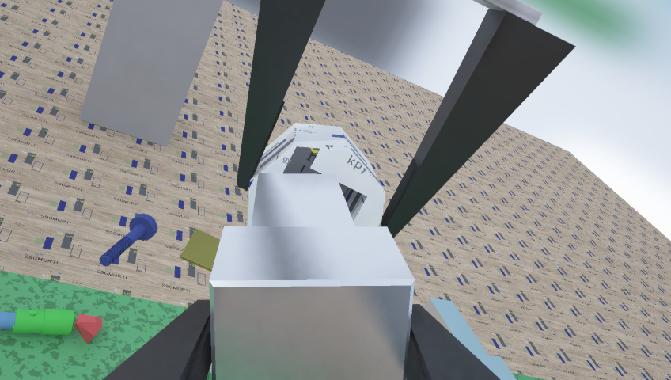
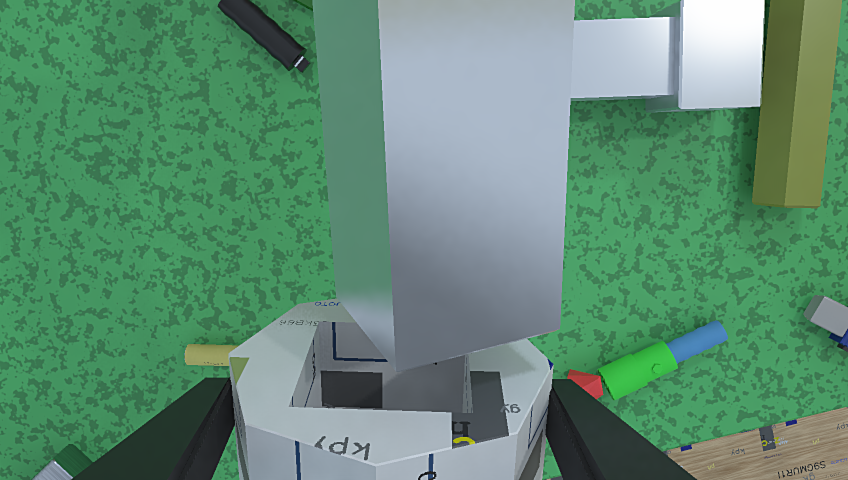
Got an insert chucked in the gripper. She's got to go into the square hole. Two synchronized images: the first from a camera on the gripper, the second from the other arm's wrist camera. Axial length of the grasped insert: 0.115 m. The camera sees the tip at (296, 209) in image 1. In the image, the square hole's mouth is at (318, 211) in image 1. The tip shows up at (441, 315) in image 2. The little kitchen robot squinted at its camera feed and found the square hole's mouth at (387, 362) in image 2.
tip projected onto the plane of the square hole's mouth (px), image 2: (439, 362)
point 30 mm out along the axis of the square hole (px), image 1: (320, 234)

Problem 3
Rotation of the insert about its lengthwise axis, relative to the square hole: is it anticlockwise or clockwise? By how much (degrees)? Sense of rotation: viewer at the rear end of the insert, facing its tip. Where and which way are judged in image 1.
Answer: anticlockwise, 26°

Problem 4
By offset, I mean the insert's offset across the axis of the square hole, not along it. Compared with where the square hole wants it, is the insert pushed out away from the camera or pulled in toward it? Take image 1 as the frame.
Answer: Pulled in

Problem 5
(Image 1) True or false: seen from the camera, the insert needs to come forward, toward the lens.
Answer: False
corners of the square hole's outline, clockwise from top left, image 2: (318, 321), (466, 326), (472, 413), (288, 406)
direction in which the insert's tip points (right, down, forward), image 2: [0.03, 0.94, 0.35]
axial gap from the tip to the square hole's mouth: 10.5 mm

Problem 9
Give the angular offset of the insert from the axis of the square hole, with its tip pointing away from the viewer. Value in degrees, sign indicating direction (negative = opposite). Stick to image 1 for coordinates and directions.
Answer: -1

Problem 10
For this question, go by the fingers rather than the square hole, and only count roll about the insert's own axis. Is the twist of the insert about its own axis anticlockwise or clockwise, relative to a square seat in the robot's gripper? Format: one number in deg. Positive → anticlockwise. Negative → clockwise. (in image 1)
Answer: 0
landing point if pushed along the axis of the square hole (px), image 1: (296, 202)
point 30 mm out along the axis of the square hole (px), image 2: (387, 219)
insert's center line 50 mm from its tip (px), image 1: (300, 257)

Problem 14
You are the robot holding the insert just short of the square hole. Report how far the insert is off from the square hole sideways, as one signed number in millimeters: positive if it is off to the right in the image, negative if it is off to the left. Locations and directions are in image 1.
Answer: -9.5 mm

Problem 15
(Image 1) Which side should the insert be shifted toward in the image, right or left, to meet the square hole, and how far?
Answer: Right, 9.5 mm
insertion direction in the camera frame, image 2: [-0.02, 0.94, 0.35]

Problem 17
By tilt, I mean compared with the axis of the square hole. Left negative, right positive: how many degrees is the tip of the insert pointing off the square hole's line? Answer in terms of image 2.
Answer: 3°

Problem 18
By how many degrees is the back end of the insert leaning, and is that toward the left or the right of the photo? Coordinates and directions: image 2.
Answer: 3°, toward the left.
